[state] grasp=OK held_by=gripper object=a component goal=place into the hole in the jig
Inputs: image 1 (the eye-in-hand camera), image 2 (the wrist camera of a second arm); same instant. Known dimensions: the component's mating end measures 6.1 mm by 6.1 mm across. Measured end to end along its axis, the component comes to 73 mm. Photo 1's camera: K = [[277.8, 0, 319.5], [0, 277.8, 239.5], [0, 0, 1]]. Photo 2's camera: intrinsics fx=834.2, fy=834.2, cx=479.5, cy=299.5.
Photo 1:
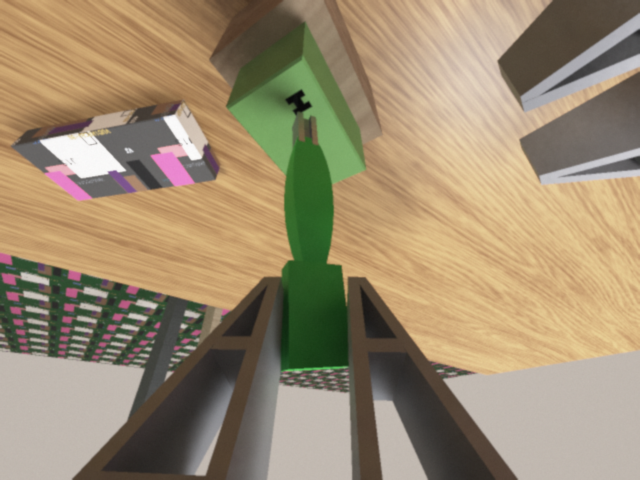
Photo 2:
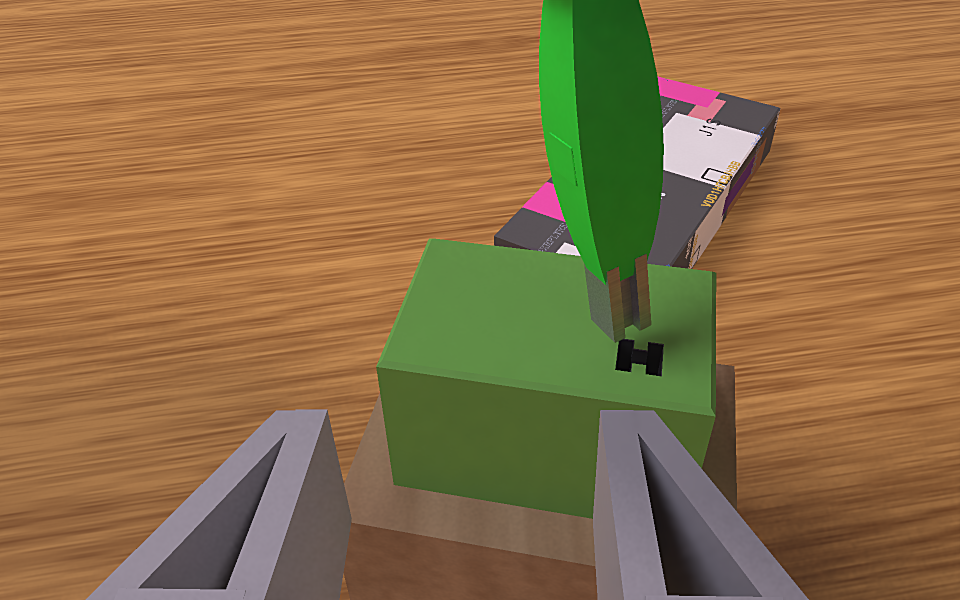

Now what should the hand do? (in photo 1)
Tilt the component's rear end 4.4 degrees left and 9.0 degrees to the near side, pivoting on its tip. Turn it 38.1 degrees clockwise, as seen from its rear end. Shift the component 2.1 mm left and 2.6 mm to the near side. Then push it straight in.
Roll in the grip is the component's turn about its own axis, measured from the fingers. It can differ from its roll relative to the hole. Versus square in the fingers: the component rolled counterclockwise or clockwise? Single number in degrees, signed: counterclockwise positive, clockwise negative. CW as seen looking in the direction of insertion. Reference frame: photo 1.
-25.4
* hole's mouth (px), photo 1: (298, 103)
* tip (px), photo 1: (303, 121)
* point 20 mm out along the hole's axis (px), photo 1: (295, 138)
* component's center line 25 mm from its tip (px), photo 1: (307, 182)
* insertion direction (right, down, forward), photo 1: [-0.01, -0.80, 0.60]
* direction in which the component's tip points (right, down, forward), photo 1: [-0.06, -0.89, 0.45]
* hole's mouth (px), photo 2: (639, 356)
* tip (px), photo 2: (621, 323)
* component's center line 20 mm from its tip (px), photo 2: (609, 204)
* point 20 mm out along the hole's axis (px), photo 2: (657, 250)
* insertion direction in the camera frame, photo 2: [0.02, 0.74, 0.68]
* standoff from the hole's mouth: 6.2 mm
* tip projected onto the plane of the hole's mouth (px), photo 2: (616, 354)
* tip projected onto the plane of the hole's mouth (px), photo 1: (304, 111)
